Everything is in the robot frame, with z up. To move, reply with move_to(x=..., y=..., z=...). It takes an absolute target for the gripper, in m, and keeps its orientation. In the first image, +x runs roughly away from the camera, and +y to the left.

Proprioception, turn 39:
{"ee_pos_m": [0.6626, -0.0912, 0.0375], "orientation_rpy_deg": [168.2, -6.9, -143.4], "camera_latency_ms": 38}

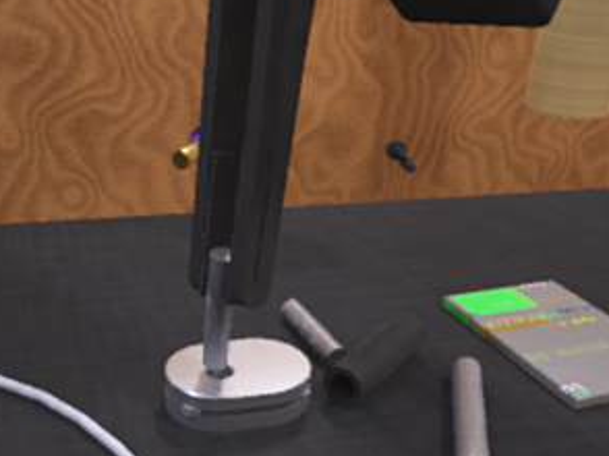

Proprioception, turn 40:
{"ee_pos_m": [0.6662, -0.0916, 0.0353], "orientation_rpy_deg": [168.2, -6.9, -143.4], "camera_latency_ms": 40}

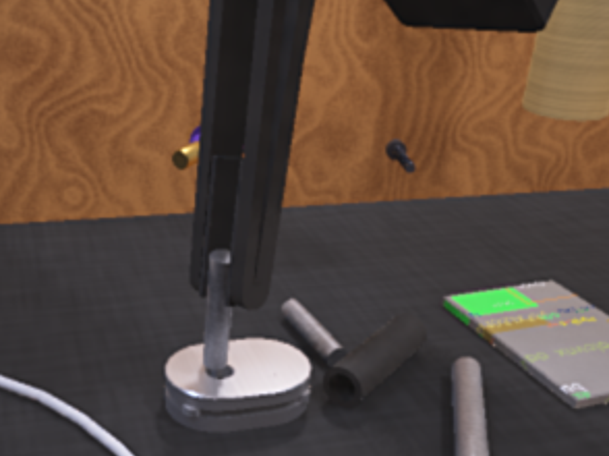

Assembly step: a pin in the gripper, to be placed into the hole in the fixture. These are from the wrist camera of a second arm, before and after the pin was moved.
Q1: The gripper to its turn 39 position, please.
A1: move_to(x=0.6626, y=-0.0912, z=0.0375)
